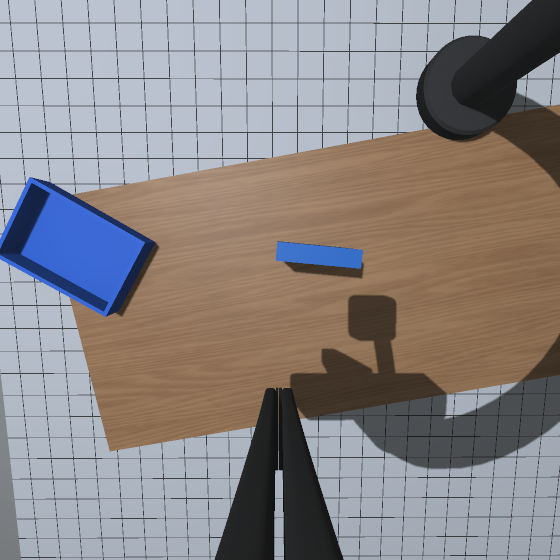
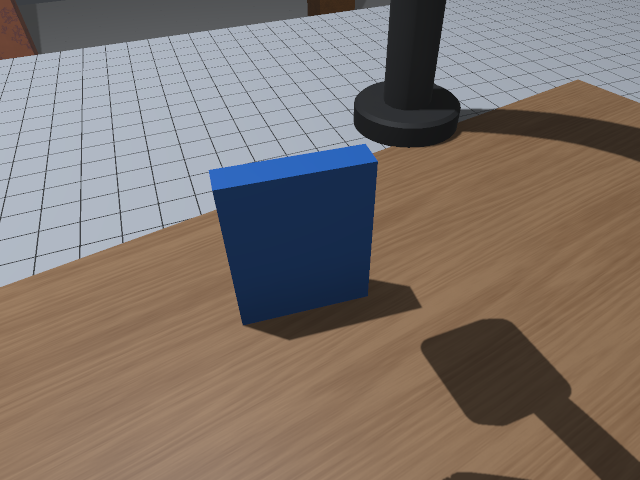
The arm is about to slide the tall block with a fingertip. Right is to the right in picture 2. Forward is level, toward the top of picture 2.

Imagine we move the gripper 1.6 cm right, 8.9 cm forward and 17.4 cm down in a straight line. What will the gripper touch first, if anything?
The tall block
